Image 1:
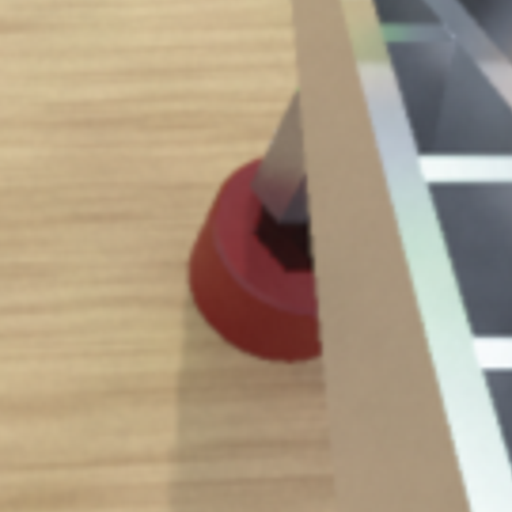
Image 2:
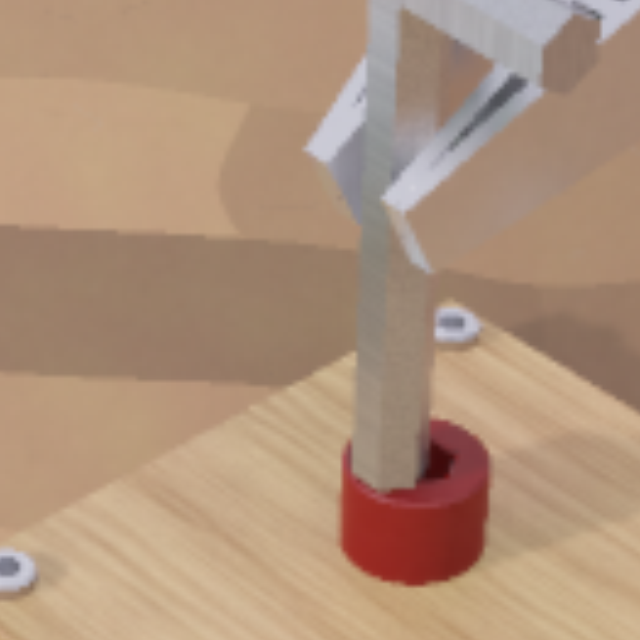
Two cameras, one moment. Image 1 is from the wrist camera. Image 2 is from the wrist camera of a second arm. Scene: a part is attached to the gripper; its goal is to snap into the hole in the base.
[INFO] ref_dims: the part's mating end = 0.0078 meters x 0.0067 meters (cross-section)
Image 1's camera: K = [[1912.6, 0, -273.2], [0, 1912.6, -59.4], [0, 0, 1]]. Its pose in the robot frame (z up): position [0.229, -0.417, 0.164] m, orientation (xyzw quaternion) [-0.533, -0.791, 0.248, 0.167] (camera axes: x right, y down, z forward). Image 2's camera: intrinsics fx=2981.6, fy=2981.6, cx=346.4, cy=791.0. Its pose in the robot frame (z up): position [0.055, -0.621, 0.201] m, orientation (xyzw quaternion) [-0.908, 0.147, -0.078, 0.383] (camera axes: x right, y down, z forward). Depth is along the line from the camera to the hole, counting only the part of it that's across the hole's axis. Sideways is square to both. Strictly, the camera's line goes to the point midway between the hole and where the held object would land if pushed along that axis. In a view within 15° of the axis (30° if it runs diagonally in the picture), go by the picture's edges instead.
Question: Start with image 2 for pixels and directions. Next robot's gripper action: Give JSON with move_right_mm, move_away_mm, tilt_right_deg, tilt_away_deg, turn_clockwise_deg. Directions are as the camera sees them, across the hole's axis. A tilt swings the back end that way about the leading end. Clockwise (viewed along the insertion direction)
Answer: {"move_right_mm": 2.7, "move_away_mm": 2.7, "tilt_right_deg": 0, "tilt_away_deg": 0, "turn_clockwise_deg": -3}
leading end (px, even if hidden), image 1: (294, 189)
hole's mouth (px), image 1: (302, 230)
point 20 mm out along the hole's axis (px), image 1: (368, 112)
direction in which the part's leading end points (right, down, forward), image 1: [0.00, 0.57, 0.82]
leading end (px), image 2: (389, 472)
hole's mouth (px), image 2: (416, 458)
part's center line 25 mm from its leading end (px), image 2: (399, 261)
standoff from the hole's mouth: 0.1 mm
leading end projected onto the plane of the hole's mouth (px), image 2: (389, 473)
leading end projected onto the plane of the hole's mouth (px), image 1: (293, 190)
